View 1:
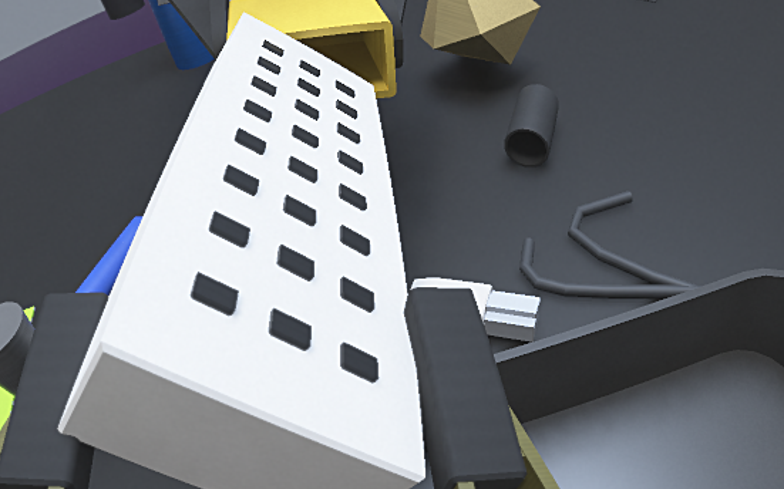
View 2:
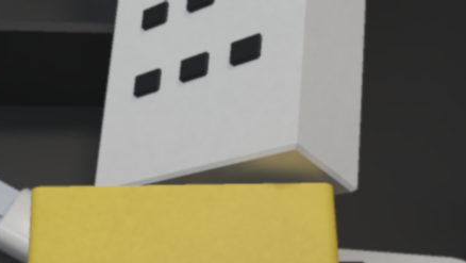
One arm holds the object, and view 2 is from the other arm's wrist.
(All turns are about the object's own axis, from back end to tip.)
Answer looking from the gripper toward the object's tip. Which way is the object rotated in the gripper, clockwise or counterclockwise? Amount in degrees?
29.6° clockwise
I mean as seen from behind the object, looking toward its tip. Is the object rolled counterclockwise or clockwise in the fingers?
clockwise
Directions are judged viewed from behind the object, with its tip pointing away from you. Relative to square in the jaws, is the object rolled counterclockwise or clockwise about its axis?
clockwise
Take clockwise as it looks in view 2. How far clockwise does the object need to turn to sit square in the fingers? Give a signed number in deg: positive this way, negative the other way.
29.6
